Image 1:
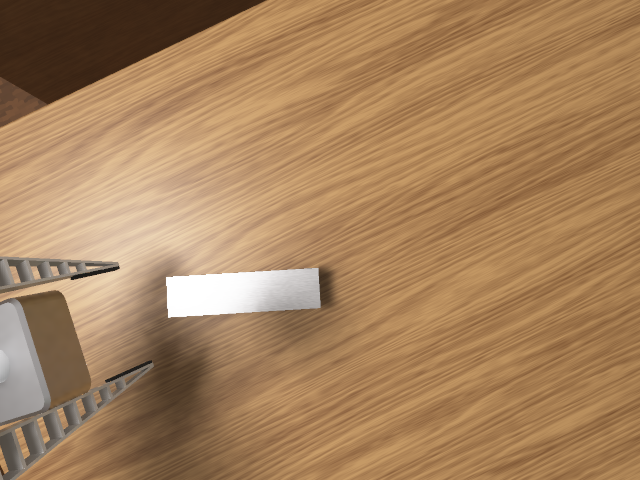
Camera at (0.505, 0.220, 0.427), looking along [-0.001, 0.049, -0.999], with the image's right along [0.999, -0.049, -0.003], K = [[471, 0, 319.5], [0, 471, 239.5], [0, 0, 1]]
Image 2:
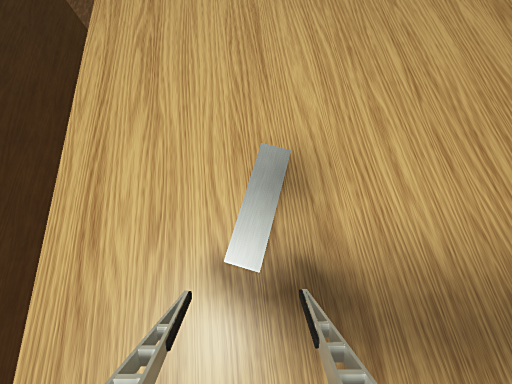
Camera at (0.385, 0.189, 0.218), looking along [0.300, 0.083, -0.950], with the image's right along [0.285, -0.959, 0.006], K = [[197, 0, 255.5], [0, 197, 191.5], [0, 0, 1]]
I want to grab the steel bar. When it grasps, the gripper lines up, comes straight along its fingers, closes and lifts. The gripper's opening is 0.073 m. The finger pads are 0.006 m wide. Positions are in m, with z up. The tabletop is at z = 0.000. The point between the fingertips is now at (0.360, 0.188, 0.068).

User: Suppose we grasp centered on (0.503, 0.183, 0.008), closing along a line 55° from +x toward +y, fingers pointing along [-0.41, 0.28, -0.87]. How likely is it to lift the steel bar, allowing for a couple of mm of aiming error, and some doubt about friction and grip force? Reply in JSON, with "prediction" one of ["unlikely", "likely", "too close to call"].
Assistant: {"prediction": "unlikely"}
